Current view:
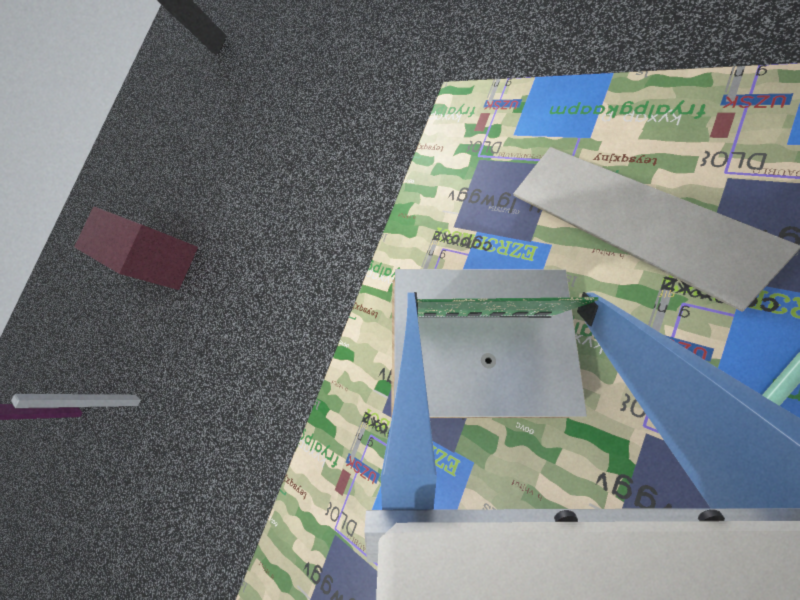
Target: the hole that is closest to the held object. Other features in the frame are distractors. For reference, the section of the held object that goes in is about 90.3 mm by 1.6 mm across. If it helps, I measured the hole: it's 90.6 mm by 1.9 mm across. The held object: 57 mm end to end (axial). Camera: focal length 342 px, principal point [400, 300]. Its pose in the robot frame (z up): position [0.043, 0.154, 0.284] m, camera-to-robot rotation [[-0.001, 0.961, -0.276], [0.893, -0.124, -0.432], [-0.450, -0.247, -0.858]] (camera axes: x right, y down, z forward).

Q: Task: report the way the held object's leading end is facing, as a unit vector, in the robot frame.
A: [-0.10, -0.41, -0.91]
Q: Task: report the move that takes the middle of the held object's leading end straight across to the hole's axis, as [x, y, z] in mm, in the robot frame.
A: [-0.5, 1.5, -0.8]
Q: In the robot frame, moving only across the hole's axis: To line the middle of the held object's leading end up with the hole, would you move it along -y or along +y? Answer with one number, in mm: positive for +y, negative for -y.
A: 1.5
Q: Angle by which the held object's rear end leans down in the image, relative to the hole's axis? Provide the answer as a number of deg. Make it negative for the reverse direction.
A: 5.5
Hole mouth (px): [485, 316]
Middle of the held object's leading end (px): [484, 315]
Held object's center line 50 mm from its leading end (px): [503, 302]
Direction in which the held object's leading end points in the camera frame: [0.04, 0.18, 0.98]
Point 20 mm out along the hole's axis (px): [493, 308]
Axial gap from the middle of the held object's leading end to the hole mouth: 4.9 mm
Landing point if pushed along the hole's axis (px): [482, 316]
